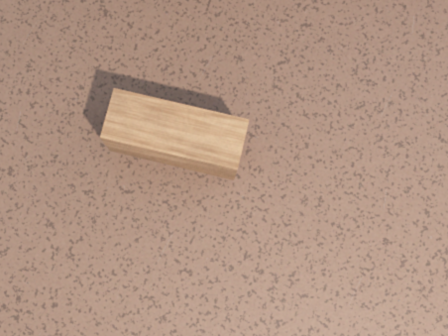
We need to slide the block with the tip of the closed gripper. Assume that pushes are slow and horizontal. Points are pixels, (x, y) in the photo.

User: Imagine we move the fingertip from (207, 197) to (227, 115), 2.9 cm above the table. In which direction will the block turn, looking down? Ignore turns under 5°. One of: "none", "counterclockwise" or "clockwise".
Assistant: counterclockwise
